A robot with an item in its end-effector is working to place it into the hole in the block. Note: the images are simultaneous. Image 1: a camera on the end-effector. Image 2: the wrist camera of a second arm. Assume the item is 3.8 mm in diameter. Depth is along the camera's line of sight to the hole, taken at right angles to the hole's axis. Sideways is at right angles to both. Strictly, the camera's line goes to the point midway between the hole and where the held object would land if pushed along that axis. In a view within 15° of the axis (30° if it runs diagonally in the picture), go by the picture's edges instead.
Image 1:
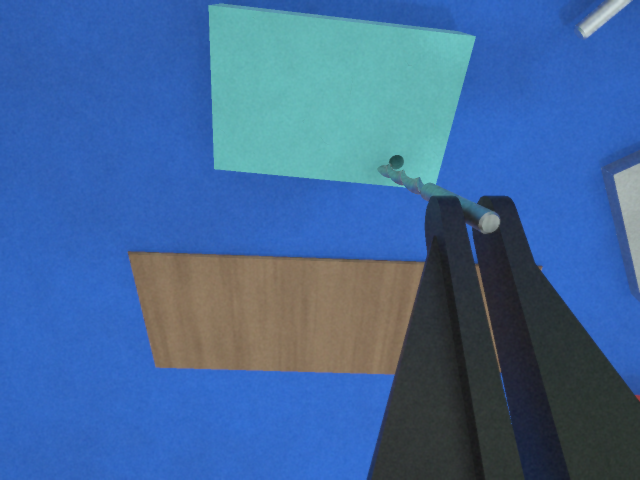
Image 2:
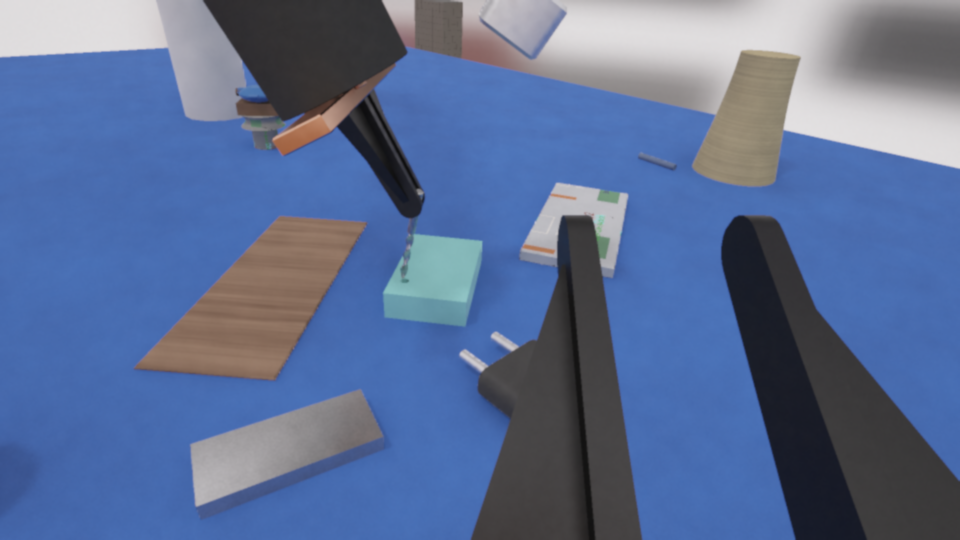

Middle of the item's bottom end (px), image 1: [383, 168]
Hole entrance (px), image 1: [396, 162]
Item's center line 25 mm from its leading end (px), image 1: [420, 187]
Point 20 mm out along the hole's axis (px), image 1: [409, 192]
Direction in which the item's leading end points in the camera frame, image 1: [-0.19, -0.33, 0.92]
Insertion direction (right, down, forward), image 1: [0.00, -0.52, 0.85]
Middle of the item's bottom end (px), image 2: [402, 276]
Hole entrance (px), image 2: [404, 280]
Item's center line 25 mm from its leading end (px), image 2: [409, 238]
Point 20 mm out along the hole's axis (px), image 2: [403, 245]
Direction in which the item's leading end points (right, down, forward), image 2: [-0.24, 0.72, 0.66]
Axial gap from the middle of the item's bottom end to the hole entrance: 0.6 mm
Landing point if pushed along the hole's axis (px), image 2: [402, 277]
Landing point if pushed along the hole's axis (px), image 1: [383, 167]

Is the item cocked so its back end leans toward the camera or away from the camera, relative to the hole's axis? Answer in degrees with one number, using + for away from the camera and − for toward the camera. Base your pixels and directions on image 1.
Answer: -6

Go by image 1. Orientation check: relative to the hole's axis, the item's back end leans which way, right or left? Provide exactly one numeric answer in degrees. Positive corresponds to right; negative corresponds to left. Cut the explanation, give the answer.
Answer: 15

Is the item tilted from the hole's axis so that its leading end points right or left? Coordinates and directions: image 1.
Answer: Left

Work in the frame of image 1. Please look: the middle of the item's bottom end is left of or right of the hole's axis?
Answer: Left
